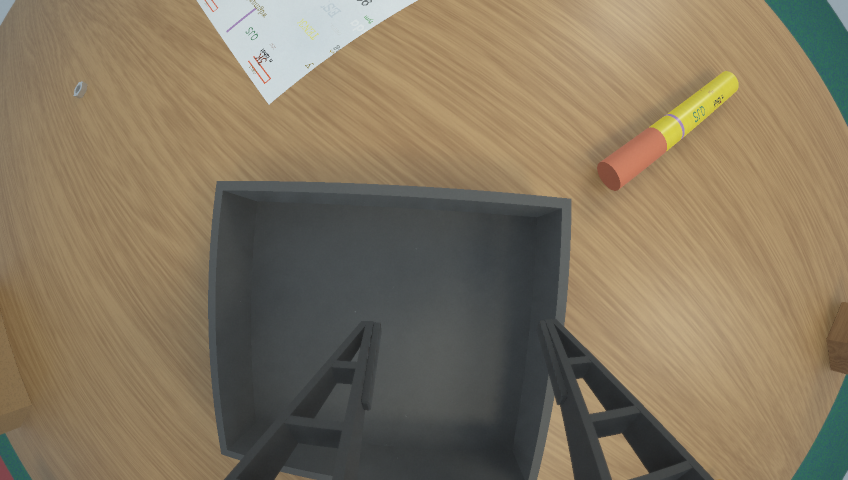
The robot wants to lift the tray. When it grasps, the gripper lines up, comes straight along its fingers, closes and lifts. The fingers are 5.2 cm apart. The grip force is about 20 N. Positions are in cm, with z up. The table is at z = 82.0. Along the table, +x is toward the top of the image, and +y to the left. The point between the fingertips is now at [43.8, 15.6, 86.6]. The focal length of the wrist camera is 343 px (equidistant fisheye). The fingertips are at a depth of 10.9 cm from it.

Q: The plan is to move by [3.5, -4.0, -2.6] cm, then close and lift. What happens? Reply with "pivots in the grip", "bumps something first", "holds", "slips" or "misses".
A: holds
